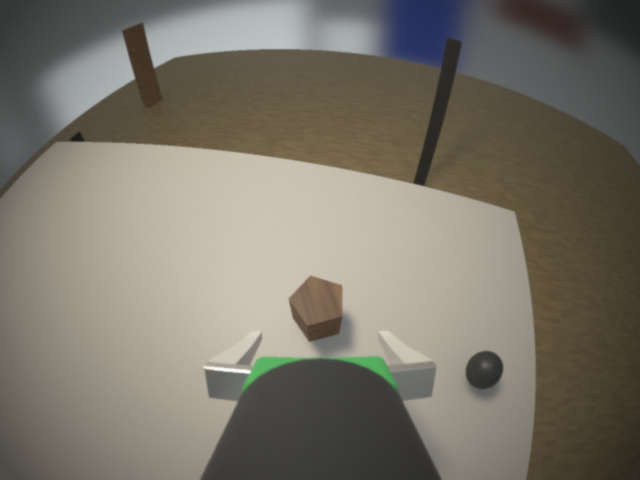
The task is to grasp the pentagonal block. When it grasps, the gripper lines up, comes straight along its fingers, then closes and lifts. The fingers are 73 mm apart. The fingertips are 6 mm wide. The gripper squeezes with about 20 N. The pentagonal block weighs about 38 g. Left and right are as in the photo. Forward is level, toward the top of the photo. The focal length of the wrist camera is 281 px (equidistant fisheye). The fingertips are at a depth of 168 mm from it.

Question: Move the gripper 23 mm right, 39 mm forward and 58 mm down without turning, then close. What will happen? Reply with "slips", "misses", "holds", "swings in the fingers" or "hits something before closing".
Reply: hits something before closing

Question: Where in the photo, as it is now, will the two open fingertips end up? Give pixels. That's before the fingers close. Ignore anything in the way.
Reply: (304, 316) and (387, 314)

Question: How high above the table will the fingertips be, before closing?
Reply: 28 mm
